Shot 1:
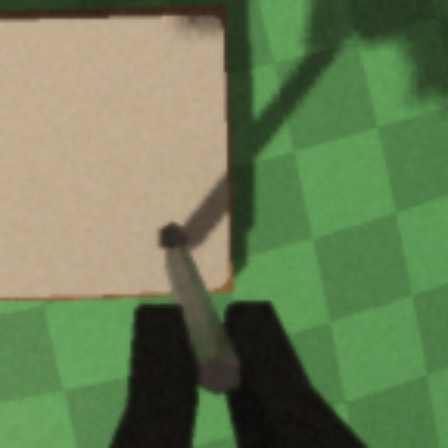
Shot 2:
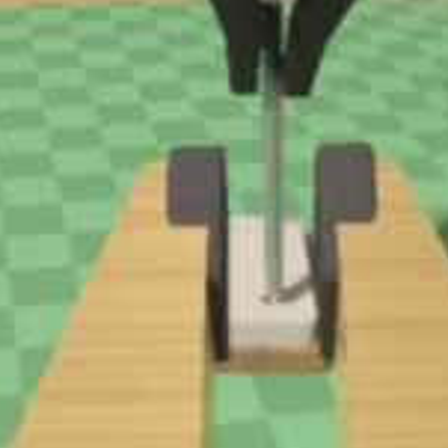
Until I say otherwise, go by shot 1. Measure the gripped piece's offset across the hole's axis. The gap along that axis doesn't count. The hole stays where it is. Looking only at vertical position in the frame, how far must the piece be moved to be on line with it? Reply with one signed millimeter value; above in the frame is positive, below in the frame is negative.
+3.7 mm
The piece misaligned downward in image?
Yes
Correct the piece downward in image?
No
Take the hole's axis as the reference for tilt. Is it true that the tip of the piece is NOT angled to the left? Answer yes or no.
yes
